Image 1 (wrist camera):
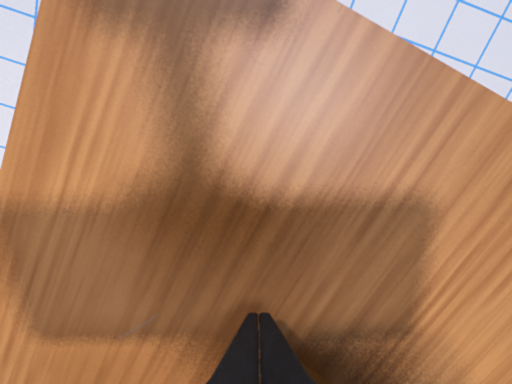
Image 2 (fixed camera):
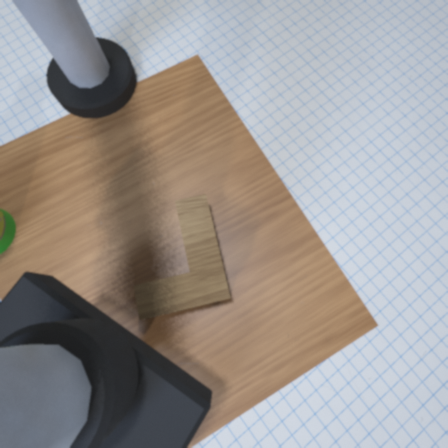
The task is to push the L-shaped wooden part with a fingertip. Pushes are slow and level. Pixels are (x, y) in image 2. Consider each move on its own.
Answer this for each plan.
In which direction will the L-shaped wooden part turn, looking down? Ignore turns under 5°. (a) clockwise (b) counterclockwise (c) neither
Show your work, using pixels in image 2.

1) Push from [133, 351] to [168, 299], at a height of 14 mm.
Center of mass: [191, 265]
The line of the push goes through the center of mass.
The fingertip meets that side 46° from head-on, so it slides along it, and the force ends up left of the center of mass.
That turns it clockwise.
Answer: a

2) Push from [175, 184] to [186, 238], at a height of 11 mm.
Center of mass: [191, 265]
Looking along the push, its line passes 1 mm left of the center of mass.
That leaves almost no lever to turn it.
Answer: c
